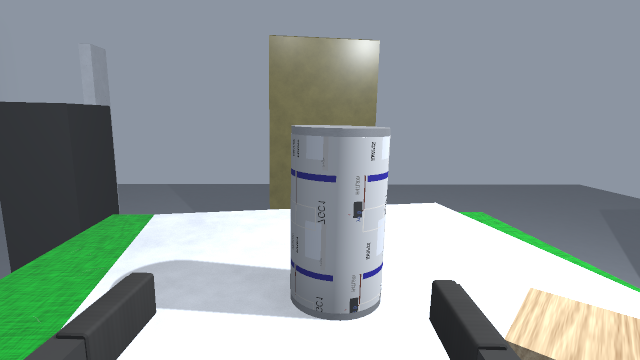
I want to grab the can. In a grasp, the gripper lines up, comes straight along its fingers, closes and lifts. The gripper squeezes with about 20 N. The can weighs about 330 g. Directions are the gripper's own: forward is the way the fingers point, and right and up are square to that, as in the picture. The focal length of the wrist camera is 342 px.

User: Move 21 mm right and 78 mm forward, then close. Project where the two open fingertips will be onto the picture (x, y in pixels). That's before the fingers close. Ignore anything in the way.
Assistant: (252, 228) and (425, 232)

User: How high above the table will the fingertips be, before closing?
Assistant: 61 mm

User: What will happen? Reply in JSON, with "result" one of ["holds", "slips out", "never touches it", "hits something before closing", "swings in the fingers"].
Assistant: {"result": "never touches it"}

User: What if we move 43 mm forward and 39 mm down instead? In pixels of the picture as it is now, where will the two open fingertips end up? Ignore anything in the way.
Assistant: (200, 320) and (398, 325)

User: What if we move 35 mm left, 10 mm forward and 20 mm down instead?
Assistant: (86, 323) and (334, 329)

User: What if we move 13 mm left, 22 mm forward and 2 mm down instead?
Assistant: (150, 271) and (385, 277)

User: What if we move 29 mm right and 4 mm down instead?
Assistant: (231, 304) and (504, 311)

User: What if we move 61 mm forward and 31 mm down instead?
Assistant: (210, 288) and (393, 293)

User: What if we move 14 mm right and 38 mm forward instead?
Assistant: (222, 254) and (435, 259)

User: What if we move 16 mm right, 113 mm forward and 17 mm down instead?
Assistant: (255, 234) and (401, 238)
